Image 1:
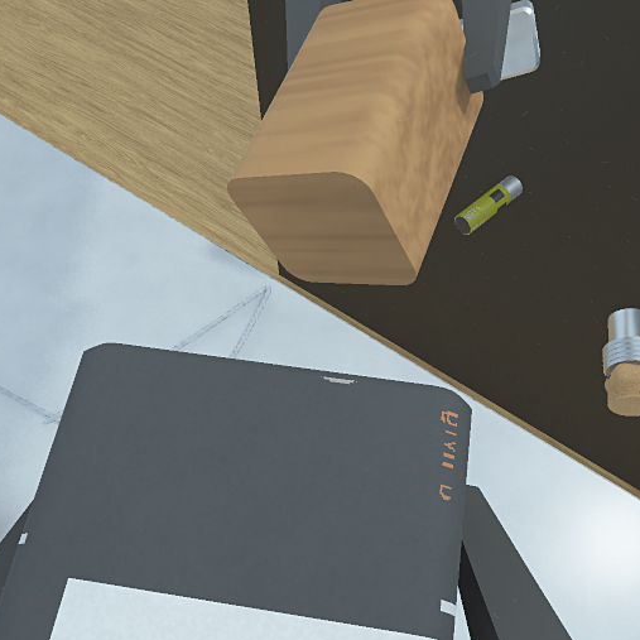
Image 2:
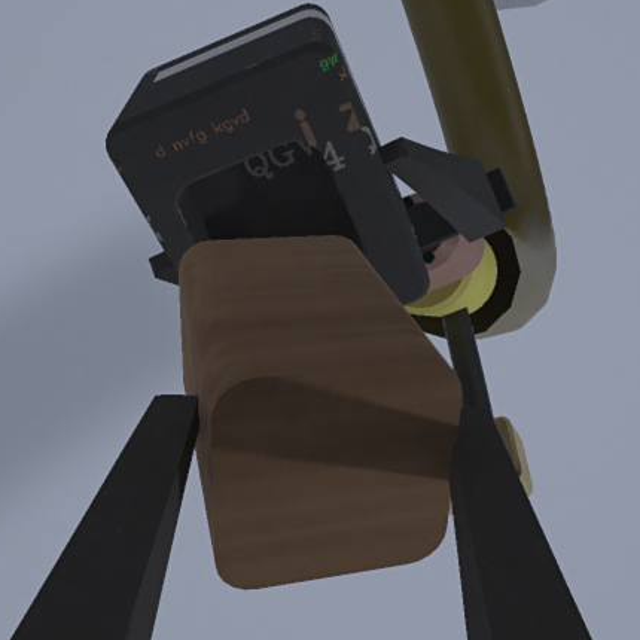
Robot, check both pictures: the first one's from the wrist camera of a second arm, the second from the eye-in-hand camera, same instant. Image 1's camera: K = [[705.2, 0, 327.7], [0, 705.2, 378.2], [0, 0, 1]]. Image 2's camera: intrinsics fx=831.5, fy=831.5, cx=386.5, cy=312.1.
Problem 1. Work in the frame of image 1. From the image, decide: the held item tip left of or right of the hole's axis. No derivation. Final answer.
Right
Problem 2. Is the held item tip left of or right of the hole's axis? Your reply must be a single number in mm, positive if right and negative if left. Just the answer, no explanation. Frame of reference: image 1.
+0.9
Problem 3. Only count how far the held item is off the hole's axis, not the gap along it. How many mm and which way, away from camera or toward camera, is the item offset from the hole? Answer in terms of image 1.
0.8 mm away from the camera.
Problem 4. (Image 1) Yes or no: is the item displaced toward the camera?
No
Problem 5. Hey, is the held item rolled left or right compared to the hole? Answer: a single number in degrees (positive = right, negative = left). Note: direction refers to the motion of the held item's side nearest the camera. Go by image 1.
-25.5
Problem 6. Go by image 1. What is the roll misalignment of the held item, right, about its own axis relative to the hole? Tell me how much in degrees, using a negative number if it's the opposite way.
-25.5
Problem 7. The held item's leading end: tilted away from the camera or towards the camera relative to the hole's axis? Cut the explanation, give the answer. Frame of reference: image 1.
Away
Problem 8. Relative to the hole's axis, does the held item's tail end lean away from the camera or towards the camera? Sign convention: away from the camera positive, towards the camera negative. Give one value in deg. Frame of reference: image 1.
-2.2
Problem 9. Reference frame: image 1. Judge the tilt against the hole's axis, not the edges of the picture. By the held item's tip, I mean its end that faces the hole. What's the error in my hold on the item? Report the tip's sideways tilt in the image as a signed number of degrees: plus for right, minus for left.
-11.4°
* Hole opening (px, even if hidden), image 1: [277, 438]
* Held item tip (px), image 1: [322, 234]
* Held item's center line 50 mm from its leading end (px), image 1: [390, 85]
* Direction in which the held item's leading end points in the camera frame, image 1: [-0.35, 0.86, -0.37]
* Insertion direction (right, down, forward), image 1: [-0.16, 0.90, -0.41]
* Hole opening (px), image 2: [273, 231]
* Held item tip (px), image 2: [272, 322]
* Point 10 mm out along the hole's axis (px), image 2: [272, 246]
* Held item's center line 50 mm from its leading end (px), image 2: [325, 447]
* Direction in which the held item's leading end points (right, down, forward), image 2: [-0.30, -0.41, 0.86]
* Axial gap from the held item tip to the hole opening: 52.0 mm
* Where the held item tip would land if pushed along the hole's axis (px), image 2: [274, 227]
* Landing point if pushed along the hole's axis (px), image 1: [282, 440]
